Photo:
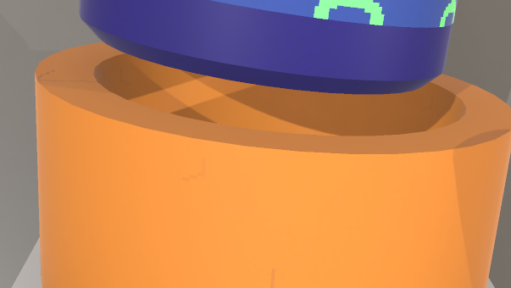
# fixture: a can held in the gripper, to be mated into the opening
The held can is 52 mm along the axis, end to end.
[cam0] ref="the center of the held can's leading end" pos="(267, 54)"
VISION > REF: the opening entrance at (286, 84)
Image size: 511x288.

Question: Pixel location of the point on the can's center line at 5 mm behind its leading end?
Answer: (271, 13)

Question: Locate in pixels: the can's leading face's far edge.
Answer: (270, 31)

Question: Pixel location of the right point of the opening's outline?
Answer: (463, 102)

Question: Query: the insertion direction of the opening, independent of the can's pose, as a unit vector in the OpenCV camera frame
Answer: [-0.13, 0.92, 0.37]

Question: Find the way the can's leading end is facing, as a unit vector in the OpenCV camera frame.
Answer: [-0.17, 0.92, 0.35]

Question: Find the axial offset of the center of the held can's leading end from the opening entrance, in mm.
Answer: 3.2

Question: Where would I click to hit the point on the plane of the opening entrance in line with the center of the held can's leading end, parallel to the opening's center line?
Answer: (265, 79)

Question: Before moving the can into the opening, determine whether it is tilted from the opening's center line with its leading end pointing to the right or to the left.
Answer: Left

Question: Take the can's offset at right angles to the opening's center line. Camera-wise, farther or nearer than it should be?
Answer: Farther

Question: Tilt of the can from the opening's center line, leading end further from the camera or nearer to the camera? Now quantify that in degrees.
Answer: 1° nearer

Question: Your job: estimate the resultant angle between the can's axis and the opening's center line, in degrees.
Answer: 3

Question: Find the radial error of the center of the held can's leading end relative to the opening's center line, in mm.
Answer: 3.0
